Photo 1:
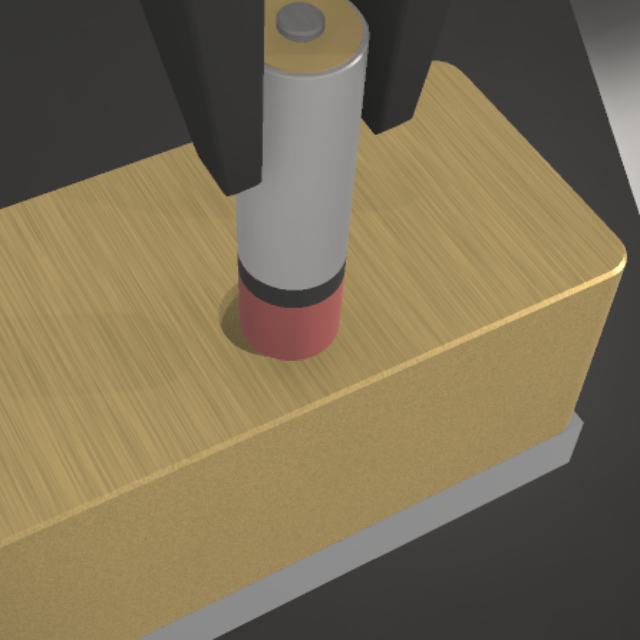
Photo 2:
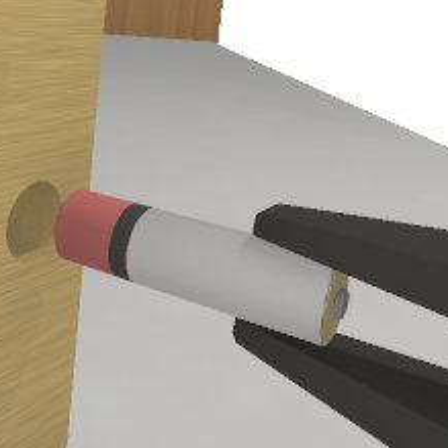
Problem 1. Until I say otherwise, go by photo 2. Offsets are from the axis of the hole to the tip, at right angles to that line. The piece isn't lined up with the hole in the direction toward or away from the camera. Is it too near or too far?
Too far
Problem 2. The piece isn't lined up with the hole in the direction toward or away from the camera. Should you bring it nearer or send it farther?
Nearer
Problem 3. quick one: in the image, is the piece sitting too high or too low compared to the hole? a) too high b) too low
a
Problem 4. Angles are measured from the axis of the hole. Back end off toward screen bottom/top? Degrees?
Toward screen top, 1.9°
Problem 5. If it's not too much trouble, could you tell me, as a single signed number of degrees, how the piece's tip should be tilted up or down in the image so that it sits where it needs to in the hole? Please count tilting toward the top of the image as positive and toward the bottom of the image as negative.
+1.9°
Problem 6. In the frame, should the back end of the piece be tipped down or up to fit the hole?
down
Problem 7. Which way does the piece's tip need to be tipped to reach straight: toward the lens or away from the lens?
Away from the lens, by 4.0°.
